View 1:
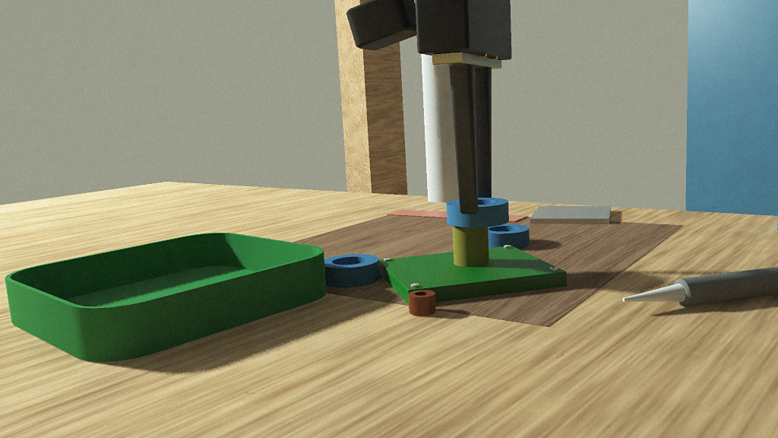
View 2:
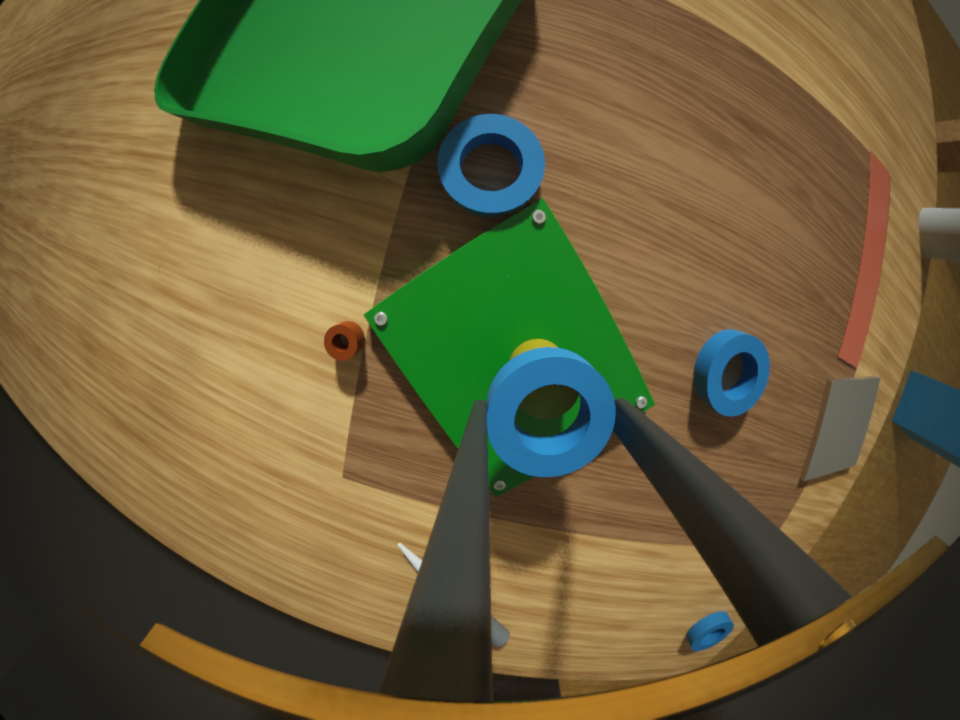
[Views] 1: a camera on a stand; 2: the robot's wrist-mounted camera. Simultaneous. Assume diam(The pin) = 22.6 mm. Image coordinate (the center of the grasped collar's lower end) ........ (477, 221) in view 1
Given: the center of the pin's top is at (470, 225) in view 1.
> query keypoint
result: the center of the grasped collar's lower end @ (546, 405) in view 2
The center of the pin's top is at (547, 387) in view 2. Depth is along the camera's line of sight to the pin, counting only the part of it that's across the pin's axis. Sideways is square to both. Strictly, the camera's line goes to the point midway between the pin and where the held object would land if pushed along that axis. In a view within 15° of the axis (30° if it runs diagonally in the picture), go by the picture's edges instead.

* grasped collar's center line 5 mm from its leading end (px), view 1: (477, 214)
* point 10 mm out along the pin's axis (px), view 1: (469, 209)
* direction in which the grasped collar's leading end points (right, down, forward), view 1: [0.06, 0.99, 0.16]
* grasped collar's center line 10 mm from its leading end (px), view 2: (551, 417)
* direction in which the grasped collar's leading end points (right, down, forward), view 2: [0.00, -0.25, 0.97]
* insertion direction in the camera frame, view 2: [0.00, -0.25, 0.97]
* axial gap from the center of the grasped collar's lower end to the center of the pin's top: 2.3 mm
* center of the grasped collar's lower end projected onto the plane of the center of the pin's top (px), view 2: (545, 402)
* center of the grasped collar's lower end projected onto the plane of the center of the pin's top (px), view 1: (478, 225)
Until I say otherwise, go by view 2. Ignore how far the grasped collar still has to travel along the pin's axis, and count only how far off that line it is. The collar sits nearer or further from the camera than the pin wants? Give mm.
Further, 4.5 mm.
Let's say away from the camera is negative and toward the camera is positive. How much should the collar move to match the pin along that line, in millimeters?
+4.5 mm
